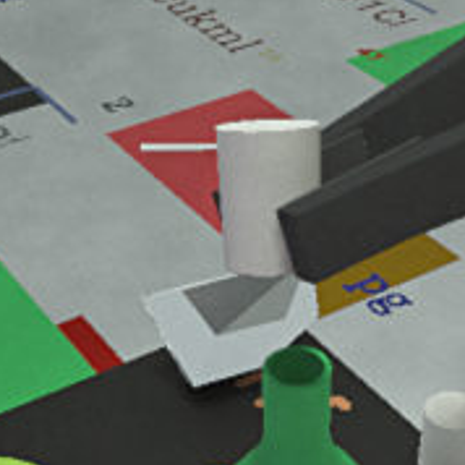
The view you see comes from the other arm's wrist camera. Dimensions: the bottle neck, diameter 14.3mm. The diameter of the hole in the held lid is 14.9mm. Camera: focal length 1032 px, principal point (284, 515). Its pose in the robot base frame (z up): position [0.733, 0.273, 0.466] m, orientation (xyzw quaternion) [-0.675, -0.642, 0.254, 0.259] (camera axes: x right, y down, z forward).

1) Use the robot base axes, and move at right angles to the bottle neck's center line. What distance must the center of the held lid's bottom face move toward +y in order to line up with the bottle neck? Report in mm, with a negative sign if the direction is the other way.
4
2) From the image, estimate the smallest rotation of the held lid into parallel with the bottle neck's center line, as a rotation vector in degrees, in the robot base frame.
[-1, 21, 0]
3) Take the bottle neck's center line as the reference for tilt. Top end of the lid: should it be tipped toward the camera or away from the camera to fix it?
toward
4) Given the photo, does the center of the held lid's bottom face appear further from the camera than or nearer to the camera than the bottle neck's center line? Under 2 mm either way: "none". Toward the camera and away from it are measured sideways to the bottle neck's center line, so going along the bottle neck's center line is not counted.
none
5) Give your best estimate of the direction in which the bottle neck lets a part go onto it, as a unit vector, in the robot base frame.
[0.00, 0.00, -1.00]
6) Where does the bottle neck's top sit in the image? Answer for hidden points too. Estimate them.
(296, 366)
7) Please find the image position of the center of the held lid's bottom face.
(273, 265)
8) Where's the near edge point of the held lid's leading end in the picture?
(272, 276)
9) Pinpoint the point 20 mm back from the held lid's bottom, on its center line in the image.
(268, 152)
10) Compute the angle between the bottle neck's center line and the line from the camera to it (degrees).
51°
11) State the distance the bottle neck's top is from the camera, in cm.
21.3 cm
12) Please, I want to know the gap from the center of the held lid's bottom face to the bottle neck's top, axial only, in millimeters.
25 mm
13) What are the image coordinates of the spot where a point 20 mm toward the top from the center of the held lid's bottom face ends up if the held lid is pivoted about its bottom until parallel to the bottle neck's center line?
(271, 166)
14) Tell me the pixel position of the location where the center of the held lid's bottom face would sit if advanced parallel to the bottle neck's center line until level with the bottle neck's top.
(275, 369)
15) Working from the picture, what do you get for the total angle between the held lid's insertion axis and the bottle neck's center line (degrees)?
21°
